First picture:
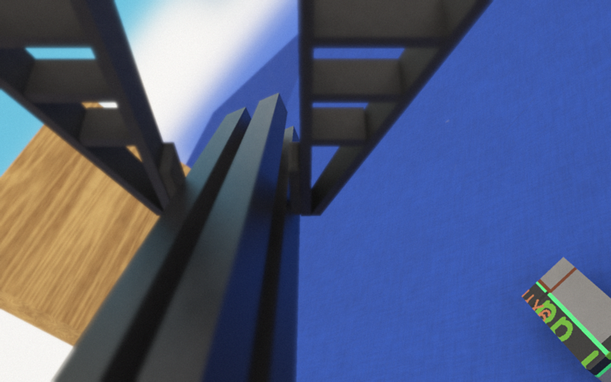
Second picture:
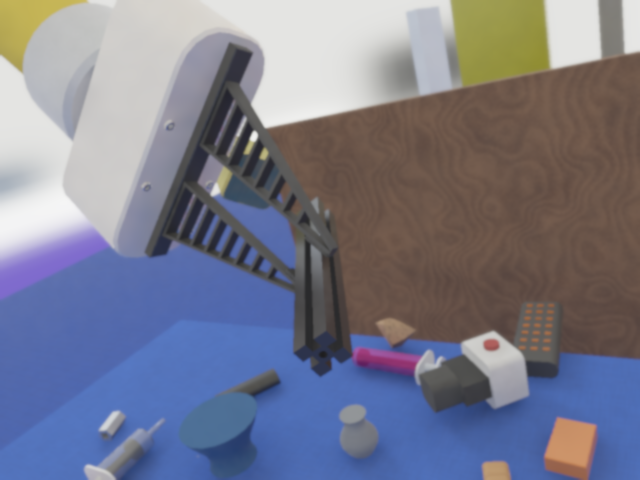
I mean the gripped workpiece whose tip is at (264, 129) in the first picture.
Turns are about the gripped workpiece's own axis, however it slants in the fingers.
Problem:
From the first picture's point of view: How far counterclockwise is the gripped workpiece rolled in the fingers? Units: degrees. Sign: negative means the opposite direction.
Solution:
23
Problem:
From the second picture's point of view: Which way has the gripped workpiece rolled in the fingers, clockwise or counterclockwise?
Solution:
Clockwise
